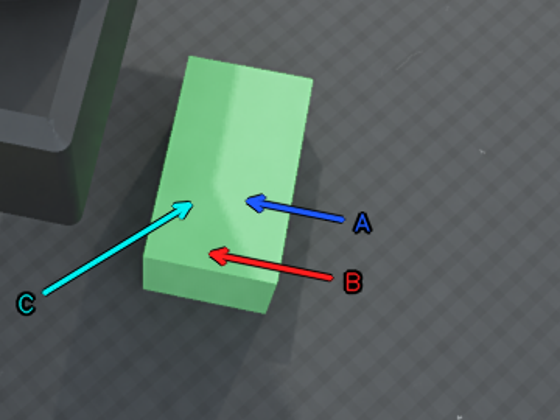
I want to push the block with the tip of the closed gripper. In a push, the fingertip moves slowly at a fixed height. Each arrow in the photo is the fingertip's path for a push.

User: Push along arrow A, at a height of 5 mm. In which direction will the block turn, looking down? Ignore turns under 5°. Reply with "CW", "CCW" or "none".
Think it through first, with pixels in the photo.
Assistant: The push goes from (341, 219) to (249, 201).
In the photo, it goes mostly left.
The center of mass is at (227, 185). Projected to the push's height, it's at (225, 197).
The push's line passes through the center of mass.
Pushing left, through the center of mass, slides it with almost no turn.
Answer: none
